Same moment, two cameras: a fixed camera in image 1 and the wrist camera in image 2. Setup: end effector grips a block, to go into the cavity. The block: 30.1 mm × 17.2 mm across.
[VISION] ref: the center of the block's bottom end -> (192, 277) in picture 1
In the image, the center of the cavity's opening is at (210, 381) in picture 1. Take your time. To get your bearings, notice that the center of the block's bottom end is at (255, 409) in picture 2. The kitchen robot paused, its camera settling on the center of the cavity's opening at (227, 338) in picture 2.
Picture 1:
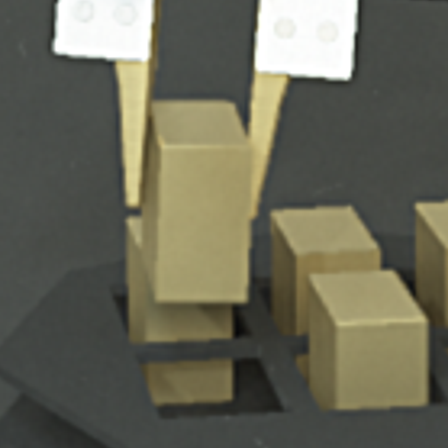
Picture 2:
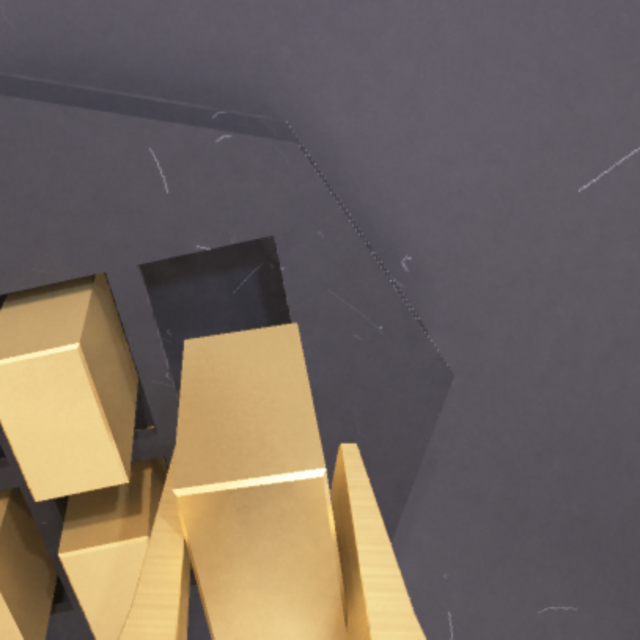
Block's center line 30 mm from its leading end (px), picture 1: (198, 128)
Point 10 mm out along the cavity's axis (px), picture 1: (210, 332)
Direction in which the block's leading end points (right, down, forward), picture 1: [-0.02, 0.97, 0.25]
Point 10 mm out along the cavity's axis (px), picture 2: (230, 370)
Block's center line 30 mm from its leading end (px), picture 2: (268, 571)
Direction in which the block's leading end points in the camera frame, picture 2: [-0.01, -0.39, 0.92]
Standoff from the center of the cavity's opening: 21.3 mm
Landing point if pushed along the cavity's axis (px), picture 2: (244, 335)
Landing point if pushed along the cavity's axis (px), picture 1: (193, 382)
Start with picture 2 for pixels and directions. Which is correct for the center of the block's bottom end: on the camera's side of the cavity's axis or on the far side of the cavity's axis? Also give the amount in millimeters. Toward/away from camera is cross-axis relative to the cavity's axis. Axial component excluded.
Camera's side, 0.1 mm
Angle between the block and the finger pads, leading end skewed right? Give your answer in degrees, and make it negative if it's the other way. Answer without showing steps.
-2
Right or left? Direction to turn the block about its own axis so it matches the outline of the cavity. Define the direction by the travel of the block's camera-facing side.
Left
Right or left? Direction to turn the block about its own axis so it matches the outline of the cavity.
Left
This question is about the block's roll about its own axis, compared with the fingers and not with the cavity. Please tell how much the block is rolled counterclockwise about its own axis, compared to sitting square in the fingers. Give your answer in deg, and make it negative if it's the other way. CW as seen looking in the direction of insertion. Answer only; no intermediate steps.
+10
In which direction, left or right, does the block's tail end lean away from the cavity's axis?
Left
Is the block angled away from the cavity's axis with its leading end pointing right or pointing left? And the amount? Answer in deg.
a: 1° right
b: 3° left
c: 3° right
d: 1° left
c
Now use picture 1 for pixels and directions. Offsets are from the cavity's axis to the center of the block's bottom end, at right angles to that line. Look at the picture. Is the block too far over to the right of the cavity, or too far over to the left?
left
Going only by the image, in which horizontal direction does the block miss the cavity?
Leftward
